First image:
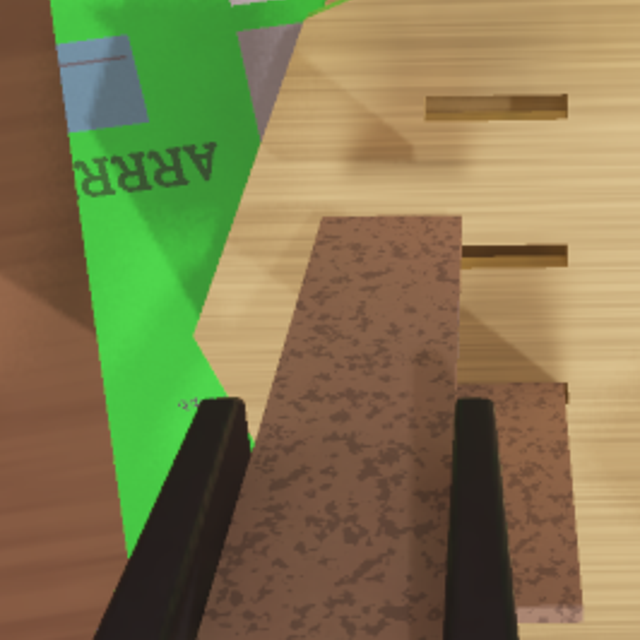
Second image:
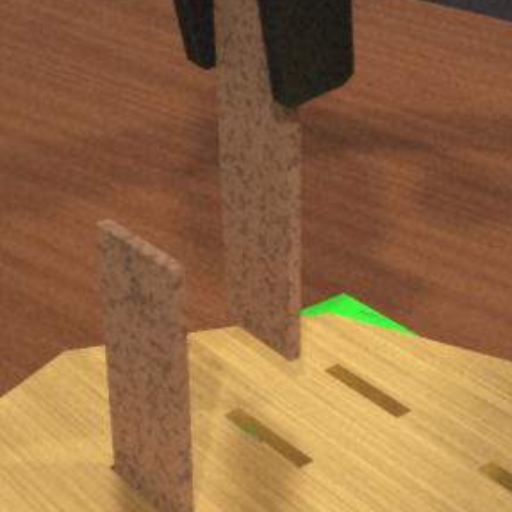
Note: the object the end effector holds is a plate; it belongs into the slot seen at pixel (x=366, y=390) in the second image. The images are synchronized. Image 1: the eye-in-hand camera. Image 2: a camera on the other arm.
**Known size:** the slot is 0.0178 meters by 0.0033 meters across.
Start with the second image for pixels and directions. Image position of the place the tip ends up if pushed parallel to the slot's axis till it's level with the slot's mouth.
[262, 381]

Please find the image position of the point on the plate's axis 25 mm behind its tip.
[259, 197]

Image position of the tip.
[262, 337]

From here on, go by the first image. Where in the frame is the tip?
[392, 223]

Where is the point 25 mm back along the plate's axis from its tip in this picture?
[373, 339]

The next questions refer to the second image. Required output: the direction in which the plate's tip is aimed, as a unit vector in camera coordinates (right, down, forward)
[-0.04, 0.86, 0.50]

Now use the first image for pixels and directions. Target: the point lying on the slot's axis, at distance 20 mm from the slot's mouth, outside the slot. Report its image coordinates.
[493, 169]

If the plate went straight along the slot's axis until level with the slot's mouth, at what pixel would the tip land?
[399, 194]

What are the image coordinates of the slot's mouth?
[495, 108]

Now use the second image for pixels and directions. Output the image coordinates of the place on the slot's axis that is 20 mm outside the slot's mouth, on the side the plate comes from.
[371, 281]

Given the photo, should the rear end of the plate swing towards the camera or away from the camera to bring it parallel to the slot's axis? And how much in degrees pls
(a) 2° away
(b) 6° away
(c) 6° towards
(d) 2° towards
a

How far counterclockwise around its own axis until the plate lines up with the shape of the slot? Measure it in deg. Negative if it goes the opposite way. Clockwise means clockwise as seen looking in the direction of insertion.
1

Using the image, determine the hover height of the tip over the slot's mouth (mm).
8

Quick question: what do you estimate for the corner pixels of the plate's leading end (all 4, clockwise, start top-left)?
[226, 318], [237, 313], [300, 358], [289, 363]

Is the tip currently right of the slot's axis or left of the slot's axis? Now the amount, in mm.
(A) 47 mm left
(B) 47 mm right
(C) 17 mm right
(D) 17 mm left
D

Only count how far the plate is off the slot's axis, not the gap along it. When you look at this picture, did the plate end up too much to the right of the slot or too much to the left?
left

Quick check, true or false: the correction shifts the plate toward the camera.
True

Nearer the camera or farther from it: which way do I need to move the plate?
Nearer the camera.
